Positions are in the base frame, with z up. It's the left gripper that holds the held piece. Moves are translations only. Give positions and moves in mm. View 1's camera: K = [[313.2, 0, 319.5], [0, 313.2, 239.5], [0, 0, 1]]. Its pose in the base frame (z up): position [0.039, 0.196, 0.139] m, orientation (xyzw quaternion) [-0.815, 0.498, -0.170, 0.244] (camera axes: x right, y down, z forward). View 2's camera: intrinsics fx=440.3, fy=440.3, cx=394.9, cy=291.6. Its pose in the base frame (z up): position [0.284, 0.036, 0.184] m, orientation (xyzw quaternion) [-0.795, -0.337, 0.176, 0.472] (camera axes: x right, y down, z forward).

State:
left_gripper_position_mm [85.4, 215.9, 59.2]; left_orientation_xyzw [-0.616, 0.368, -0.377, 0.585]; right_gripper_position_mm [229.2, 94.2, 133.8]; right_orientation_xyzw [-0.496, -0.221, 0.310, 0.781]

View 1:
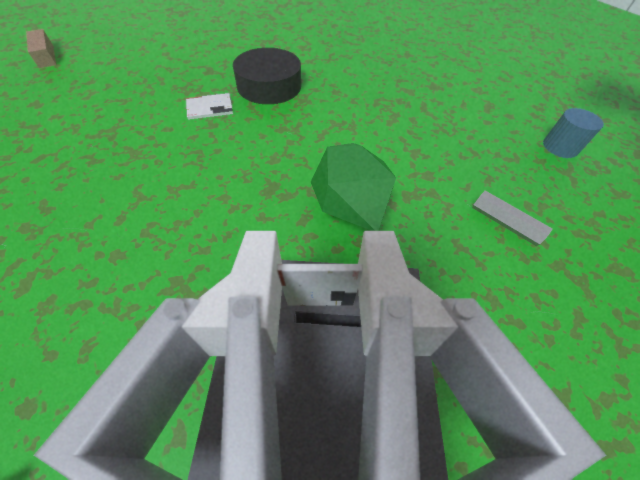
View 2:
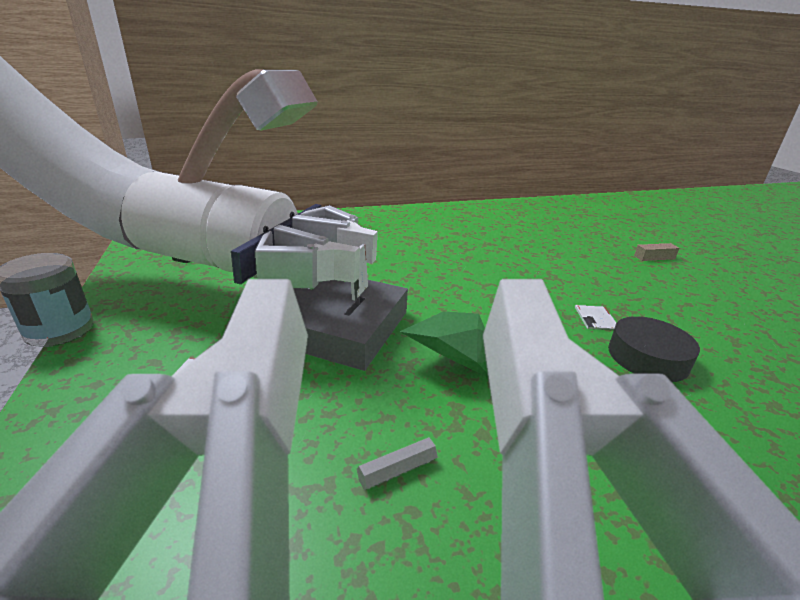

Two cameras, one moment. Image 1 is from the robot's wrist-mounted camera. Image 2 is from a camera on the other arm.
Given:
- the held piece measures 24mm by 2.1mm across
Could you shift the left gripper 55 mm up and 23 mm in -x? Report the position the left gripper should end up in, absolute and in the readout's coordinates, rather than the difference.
[62.4, 215.9, 114.2]
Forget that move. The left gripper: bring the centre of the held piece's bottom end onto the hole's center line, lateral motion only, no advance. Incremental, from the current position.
[-0.8, -4.5, 0.0]
